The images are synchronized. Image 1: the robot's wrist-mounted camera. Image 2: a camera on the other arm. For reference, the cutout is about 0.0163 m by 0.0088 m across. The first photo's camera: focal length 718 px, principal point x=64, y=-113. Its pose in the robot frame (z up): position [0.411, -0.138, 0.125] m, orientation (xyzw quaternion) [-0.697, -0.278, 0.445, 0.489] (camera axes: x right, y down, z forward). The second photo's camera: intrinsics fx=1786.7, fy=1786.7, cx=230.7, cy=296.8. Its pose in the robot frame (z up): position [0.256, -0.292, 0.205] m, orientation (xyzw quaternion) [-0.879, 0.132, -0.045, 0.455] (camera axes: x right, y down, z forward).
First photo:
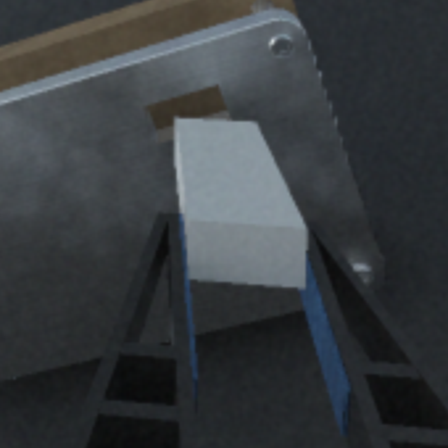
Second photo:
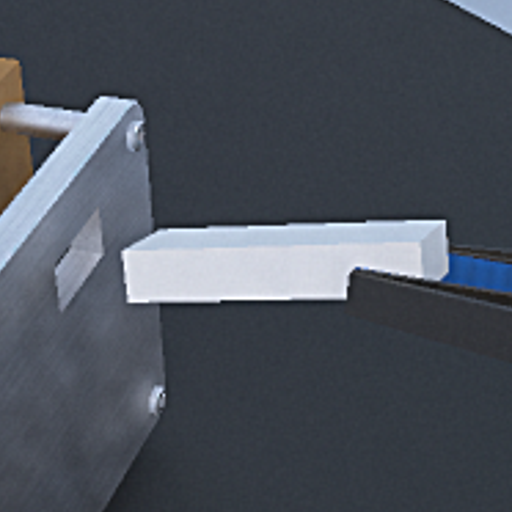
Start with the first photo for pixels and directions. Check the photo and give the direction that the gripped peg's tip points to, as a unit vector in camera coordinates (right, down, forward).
[0.12, 0.02, 0.99]

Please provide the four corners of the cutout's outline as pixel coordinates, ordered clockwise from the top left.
x=142, y=106, x=218, y=84, x=232, y=122, x=156, y=144

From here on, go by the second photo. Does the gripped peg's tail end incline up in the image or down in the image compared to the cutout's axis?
Up

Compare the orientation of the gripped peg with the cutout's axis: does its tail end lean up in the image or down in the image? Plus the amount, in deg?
Up, 10°

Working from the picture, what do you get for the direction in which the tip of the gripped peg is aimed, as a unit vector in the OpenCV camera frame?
[-0.94, 0.02, 0.35]

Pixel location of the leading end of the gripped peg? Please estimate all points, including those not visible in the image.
x=144, y=265

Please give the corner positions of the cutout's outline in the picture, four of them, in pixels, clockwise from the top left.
x=98, y=206, x=103, y=254, x=60, y=313, x=54, y=265

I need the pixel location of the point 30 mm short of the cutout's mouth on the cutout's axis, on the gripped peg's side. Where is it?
x=268, y=292

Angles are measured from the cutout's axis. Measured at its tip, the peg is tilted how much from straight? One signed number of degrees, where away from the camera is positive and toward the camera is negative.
+4°

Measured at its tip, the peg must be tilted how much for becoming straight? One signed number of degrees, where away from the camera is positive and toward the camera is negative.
-4°

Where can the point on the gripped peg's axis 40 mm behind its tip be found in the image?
x=401, y=258

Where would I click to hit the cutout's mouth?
x=79, y=259

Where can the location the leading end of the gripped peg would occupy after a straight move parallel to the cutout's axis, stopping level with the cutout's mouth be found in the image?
x=92, y=256

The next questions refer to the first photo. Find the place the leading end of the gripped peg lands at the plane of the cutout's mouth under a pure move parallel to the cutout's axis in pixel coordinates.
x=211, y=118

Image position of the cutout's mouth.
x=187, y=114

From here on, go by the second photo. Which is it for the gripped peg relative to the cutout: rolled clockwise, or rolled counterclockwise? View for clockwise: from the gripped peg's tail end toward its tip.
Clockwise

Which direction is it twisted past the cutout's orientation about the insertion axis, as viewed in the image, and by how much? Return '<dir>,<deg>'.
clockwise,20

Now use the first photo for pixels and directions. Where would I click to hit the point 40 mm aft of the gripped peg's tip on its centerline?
x=241, y=236

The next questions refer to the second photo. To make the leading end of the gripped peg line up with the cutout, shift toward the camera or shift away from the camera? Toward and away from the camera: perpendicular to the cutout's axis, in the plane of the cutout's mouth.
Toward

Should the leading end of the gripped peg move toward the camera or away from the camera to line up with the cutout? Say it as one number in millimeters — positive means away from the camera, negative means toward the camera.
-4.9

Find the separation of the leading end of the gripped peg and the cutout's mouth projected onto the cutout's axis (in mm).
8.6 mm

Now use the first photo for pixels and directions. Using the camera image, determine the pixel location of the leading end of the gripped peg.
x=215, y=140

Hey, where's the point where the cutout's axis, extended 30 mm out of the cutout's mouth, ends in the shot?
x=197, y=202

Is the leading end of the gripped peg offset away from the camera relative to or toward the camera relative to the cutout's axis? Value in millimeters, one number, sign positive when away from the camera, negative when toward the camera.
1.4

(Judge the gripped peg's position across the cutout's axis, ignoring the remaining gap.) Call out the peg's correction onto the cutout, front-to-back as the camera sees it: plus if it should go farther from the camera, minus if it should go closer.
-1.4 mm
